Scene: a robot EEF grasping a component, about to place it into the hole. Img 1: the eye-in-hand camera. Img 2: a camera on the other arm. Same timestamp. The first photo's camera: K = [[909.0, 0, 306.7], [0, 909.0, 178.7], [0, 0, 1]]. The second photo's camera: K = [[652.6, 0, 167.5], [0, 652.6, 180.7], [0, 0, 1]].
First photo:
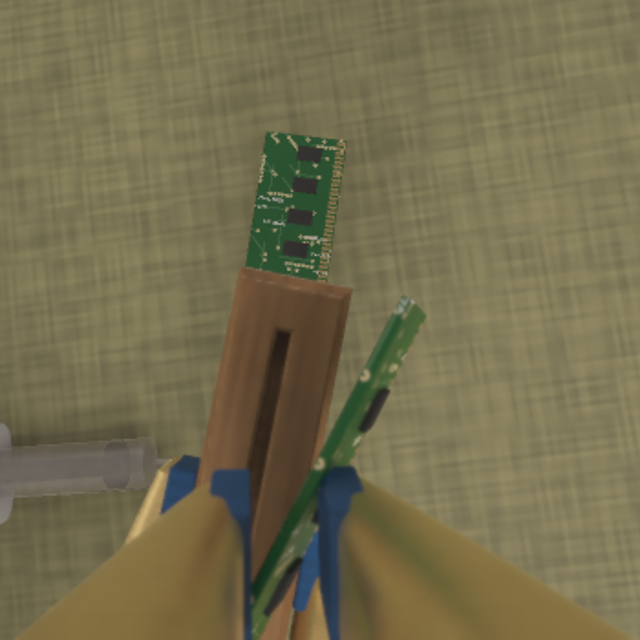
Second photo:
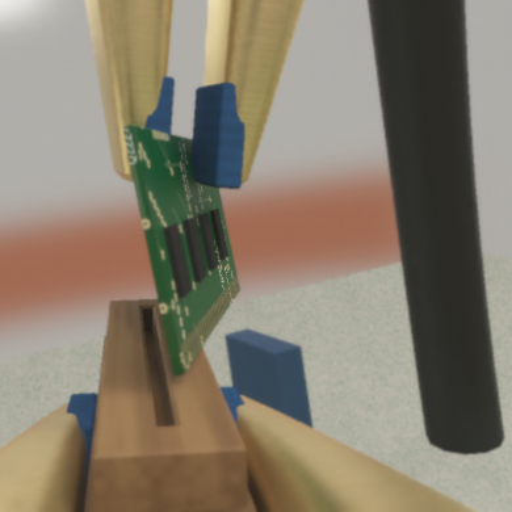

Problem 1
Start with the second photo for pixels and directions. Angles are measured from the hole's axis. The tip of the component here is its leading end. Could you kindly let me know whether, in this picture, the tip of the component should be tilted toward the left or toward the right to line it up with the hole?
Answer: The tip should be tilted toward the left.
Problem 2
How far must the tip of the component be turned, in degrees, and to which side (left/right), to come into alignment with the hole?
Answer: 10 degrees, left
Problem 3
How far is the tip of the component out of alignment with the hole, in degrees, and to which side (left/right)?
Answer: 10 degrees, right
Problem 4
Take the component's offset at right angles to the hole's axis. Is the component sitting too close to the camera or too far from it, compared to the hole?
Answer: Too far
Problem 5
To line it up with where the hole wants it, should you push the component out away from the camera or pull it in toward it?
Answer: Pull in
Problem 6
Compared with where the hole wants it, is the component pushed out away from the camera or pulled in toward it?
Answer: Pushed out
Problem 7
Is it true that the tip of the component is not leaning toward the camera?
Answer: No
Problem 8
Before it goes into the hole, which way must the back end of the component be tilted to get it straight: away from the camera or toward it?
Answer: The back end must be tilted 3° toward the camera.
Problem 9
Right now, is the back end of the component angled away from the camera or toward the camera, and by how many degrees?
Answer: Away from the camera, 3 degrees
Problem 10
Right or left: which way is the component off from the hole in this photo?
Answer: It's off to the right.
